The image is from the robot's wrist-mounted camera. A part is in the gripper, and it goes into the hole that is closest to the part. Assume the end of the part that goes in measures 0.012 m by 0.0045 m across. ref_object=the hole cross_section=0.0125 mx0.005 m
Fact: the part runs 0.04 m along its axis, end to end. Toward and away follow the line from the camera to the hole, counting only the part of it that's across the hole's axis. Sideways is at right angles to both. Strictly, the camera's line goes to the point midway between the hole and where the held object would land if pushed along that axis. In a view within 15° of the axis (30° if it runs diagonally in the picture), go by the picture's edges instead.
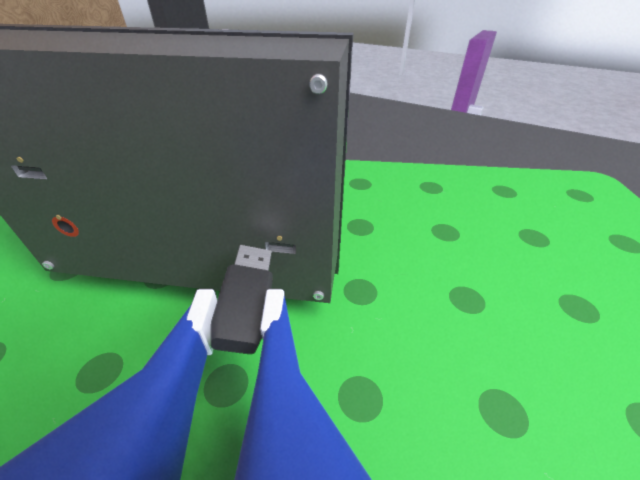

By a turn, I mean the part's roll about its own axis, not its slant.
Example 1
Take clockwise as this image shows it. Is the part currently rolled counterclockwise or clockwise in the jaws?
clockwise
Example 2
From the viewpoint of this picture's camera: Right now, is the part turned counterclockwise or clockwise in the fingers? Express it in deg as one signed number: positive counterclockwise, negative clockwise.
-15
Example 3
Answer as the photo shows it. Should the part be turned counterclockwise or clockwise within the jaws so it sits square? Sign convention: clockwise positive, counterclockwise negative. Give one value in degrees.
-15
